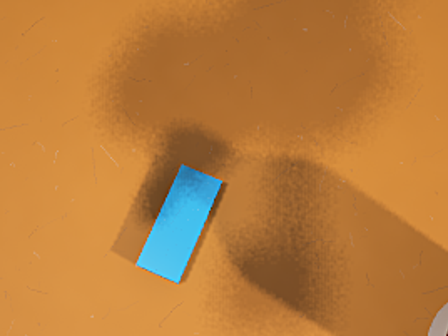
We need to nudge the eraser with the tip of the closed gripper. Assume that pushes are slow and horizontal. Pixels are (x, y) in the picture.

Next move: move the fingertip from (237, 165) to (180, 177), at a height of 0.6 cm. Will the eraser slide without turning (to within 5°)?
No
